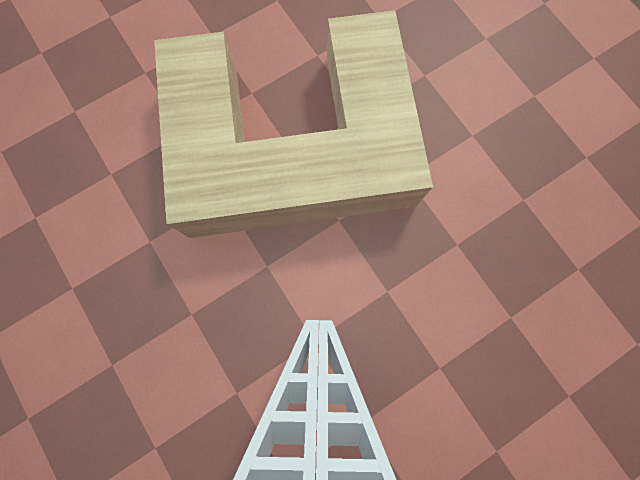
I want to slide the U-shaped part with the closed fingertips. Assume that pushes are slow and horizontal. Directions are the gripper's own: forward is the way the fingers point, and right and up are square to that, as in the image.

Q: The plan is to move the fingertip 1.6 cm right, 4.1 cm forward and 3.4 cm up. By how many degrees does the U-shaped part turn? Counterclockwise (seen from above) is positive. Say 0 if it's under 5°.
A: 14
